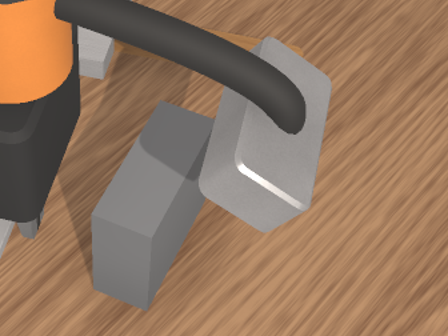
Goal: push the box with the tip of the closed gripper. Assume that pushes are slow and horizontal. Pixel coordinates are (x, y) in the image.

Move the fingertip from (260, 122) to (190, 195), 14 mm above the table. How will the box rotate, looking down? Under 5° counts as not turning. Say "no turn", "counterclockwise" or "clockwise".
no turn
